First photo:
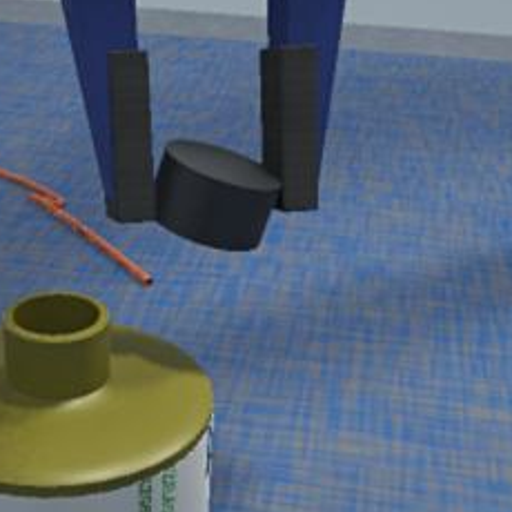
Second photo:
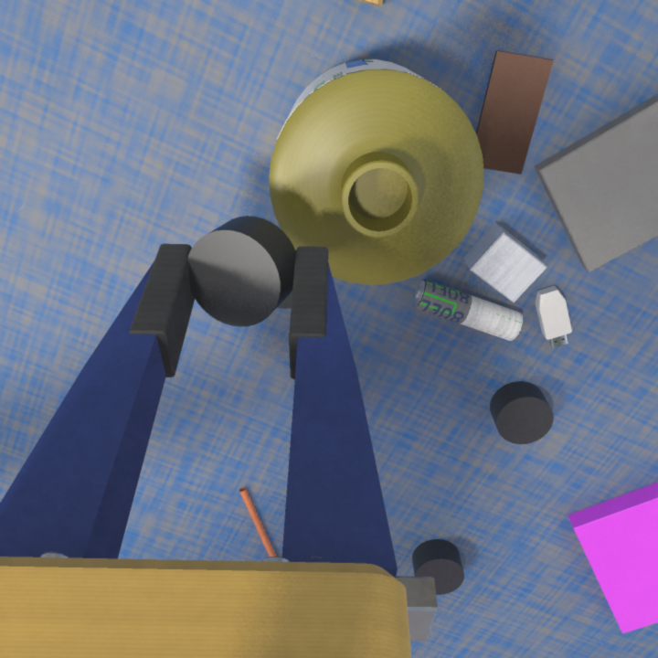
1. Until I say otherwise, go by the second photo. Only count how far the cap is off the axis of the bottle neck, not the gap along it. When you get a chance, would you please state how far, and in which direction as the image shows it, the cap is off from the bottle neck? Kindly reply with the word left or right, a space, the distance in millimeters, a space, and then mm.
left 36.0 mm

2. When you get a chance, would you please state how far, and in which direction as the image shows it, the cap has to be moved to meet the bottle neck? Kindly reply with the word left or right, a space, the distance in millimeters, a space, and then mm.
right 36.0 mm

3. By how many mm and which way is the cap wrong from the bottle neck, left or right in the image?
36.0 mm left

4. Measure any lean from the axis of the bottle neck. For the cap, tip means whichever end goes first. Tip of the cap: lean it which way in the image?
Left

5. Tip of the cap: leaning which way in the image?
Right

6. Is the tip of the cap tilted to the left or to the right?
The tip is tilted to the right.

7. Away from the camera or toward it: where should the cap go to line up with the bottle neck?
Toward it

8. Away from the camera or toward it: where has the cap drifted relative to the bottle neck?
Away from it
